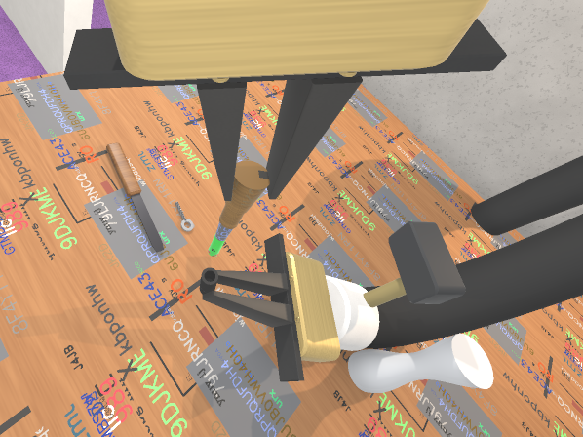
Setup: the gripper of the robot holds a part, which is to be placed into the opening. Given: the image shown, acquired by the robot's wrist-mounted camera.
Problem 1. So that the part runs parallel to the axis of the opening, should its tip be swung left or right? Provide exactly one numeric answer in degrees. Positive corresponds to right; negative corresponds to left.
+8

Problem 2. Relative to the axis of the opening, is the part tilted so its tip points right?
No

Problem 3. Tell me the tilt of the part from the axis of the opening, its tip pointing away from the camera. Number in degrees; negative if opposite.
-9

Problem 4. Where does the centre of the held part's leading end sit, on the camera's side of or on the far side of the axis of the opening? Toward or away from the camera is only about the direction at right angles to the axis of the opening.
Far side

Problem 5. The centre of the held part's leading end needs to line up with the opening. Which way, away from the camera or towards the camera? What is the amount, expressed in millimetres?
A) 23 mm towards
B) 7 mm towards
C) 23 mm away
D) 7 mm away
B

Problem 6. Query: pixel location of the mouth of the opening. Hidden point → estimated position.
(209, 276)

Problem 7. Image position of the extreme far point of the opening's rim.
(211, 270)

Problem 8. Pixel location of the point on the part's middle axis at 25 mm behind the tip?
(223, 231)

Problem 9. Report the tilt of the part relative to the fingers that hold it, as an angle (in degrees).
17

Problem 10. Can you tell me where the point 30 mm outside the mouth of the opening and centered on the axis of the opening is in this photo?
(213, 260)

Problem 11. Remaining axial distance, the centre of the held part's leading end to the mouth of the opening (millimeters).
27 mm

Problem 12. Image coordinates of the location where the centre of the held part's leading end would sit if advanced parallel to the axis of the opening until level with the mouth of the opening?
(210, 266)
